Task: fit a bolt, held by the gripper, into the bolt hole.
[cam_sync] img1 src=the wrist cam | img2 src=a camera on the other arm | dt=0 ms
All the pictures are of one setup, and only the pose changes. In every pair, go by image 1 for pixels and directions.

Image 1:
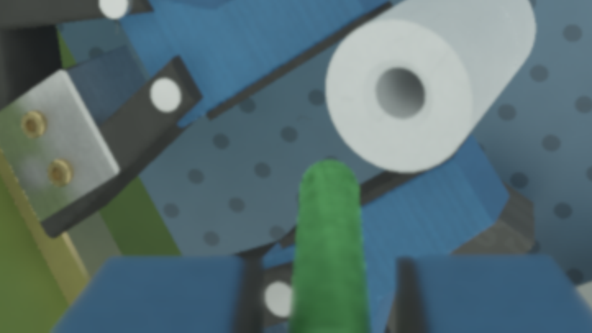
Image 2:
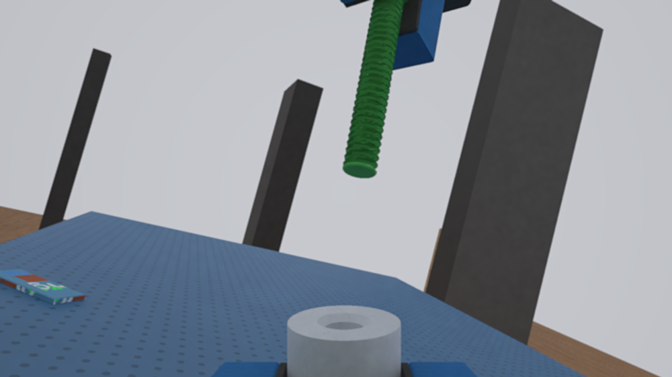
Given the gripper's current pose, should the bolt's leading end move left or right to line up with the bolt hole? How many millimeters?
left, 1 mm
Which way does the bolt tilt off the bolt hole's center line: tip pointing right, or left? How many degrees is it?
left, 21 degrees
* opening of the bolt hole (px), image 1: (397, 95)

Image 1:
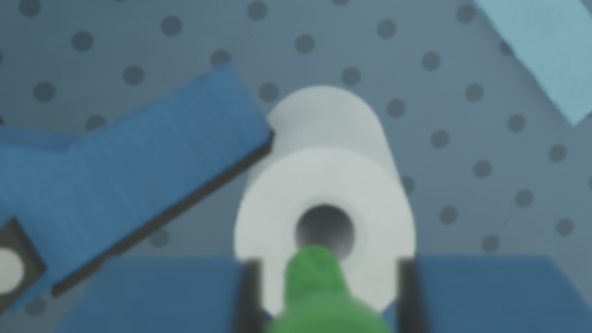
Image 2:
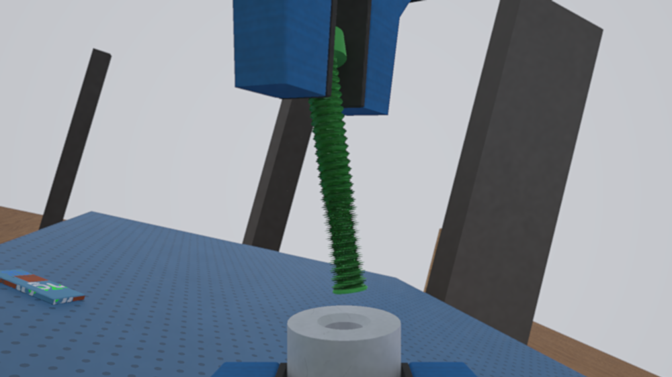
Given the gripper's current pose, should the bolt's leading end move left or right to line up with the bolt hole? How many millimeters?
right, 1 mm
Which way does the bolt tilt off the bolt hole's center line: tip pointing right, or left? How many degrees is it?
left, 2 degrees
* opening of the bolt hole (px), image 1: (325, 238)

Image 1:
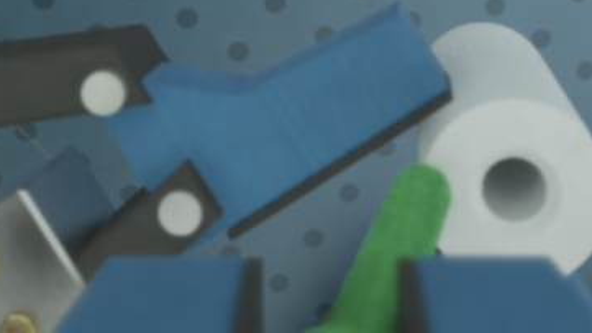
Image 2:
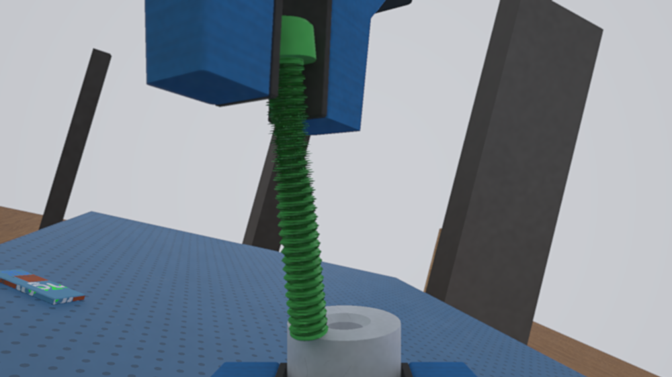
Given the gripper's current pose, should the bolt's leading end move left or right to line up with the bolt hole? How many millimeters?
right, 9 mm
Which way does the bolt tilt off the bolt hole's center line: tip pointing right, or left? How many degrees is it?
right, 8 degrees
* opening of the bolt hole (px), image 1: (515, 193)

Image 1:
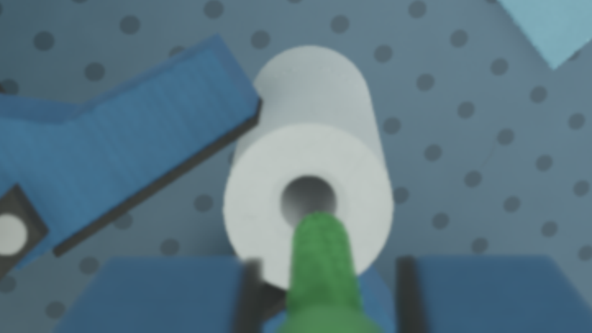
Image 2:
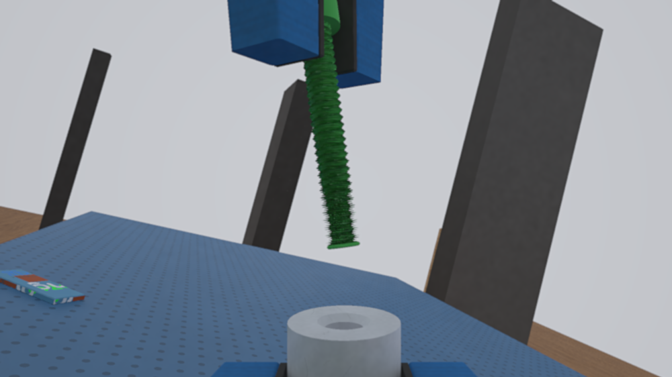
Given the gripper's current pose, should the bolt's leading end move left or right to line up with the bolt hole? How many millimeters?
left, 1 mm
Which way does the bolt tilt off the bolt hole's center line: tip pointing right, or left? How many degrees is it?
0 degrees
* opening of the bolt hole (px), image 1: (308, 207)

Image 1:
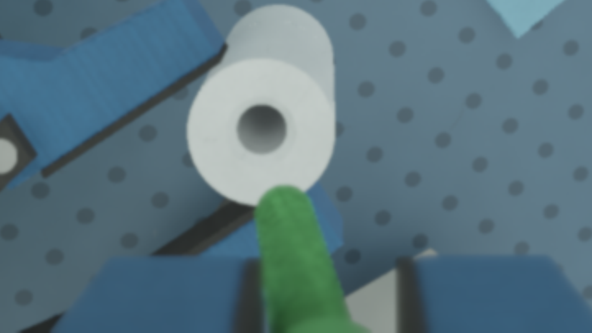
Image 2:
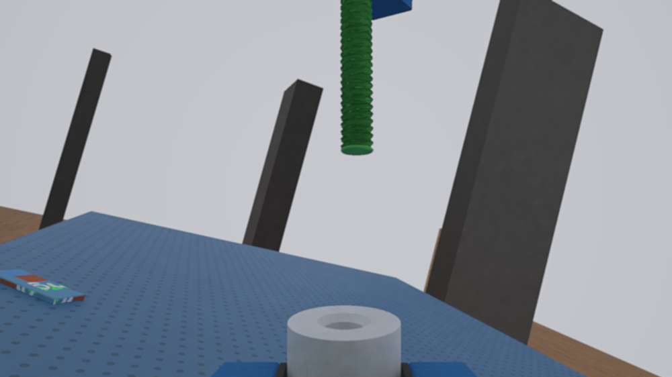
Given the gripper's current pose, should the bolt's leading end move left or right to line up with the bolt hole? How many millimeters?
left, 4 mm
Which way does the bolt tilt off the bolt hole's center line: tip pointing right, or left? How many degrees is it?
left, 5 degrees
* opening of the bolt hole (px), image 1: (261, 132)

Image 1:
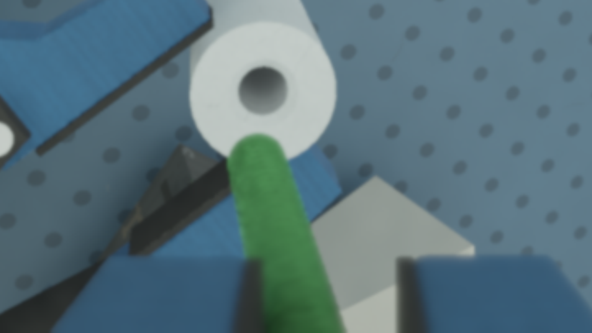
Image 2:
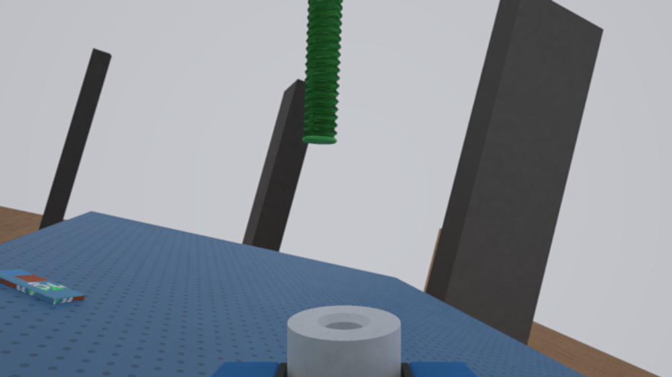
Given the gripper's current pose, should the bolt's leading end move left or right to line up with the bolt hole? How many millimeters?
right, 2 mm
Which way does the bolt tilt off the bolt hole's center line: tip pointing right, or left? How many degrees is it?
left, 2 degrees
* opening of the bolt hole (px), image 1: (263, 93)
